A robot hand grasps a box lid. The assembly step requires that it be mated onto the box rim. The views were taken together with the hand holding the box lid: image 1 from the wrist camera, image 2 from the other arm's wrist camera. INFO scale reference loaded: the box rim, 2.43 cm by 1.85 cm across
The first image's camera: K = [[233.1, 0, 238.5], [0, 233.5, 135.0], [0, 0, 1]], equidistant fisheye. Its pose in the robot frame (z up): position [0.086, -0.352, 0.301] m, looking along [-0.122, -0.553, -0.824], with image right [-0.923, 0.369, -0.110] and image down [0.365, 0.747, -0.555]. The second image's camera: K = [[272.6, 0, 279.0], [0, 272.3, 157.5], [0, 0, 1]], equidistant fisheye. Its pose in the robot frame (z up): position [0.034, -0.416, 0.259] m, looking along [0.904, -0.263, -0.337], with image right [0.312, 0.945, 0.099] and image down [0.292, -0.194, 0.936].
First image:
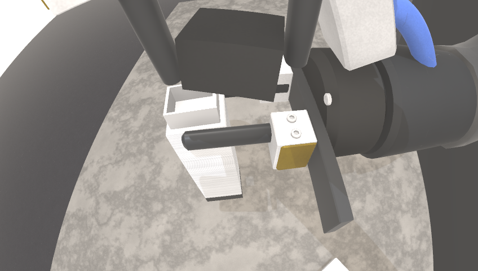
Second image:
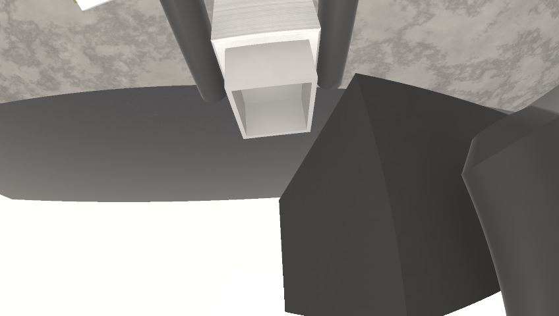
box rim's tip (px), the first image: [189, 96]
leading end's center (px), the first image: [233, 73]
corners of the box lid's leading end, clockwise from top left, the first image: [202, 51], [277, 60], [273, 102], [182, 90]
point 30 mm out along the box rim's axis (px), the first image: [171, 42]
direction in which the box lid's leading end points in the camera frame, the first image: [-0.04, 0.60, 0.80]
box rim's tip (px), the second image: [274, 112]
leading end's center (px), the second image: [383, 161]
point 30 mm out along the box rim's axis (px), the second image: [288, 244]
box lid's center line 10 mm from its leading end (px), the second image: [399, 233]
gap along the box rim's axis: 22 mm
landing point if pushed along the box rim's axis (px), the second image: [349, 44]
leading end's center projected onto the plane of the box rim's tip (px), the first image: [239, 113]

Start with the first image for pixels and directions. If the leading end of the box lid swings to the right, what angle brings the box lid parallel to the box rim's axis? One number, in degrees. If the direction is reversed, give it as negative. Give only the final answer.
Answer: +8

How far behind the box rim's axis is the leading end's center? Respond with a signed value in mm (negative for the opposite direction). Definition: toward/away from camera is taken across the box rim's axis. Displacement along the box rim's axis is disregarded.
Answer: -17

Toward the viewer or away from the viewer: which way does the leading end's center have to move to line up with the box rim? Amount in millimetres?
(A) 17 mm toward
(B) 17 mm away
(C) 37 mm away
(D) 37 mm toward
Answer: B

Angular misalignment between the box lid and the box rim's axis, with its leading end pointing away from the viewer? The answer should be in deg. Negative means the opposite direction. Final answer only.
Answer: -1

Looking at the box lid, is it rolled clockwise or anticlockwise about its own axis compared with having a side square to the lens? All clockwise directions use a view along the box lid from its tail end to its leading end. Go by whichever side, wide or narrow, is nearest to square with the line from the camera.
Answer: clockwise

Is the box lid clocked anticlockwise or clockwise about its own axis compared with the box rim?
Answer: clockwise

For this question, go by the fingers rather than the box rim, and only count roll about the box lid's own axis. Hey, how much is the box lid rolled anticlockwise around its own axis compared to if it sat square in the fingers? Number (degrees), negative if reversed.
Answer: -15

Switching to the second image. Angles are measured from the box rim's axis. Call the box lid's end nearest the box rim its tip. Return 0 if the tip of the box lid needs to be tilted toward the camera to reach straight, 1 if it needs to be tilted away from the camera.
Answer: 0

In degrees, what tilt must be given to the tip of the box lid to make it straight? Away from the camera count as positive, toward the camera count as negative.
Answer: -8°
